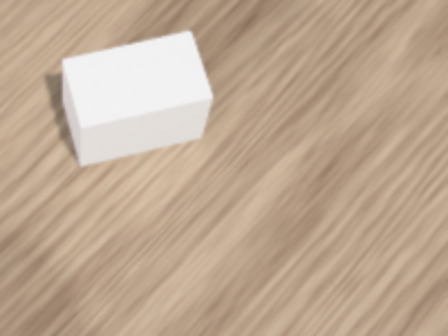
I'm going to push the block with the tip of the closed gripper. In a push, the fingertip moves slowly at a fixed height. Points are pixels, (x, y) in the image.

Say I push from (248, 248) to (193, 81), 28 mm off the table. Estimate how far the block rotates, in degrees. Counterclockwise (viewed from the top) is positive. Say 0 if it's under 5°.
37
